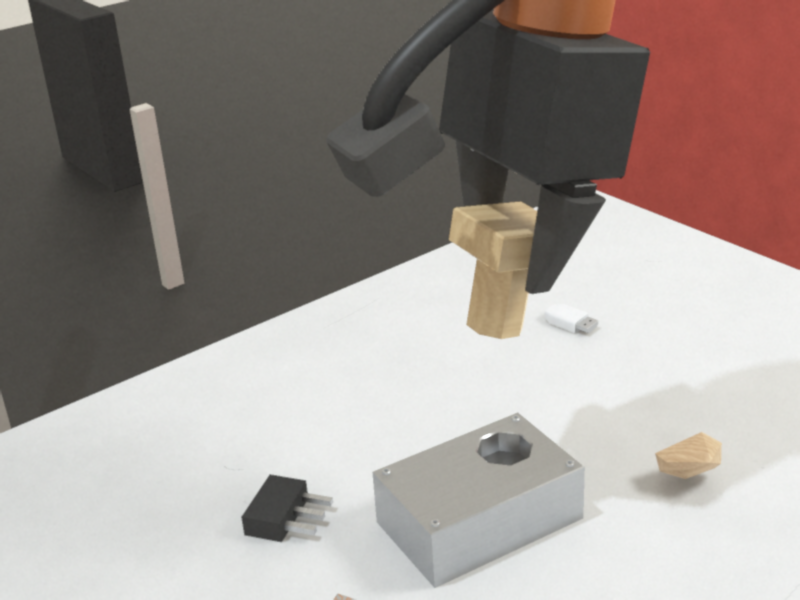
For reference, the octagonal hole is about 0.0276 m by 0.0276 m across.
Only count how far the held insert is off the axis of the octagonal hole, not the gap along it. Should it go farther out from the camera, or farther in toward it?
Farther in toward the camera, 1 mm.
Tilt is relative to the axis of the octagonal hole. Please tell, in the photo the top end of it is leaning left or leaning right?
right
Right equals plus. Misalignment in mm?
-4 mm
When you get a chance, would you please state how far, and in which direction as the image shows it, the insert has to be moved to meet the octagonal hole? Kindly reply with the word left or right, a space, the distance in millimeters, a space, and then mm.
right 4 mm
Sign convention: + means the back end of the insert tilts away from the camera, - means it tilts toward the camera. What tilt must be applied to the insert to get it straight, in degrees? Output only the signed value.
-7
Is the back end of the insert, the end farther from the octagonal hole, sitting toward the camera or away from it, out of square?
Away from it
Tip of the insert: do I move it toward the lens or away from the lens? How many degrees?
Away from the lens, 7°
